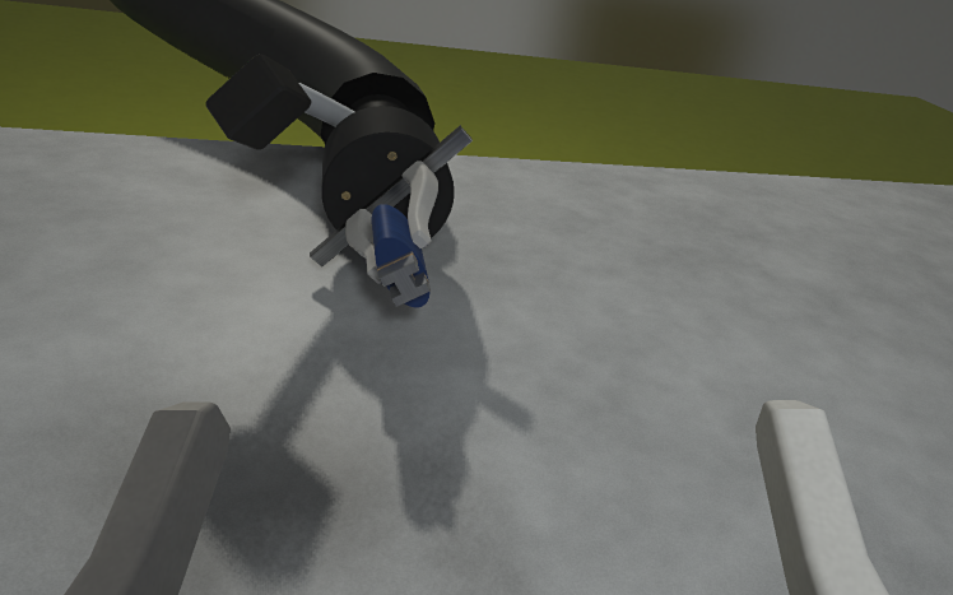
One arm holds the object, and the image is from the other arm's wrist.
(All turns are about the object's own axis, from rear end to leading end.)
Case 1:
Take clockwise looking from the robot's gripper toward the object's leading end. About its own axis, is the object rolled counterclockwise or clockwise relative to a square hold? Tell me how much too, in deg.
16 degrees counterclockwise
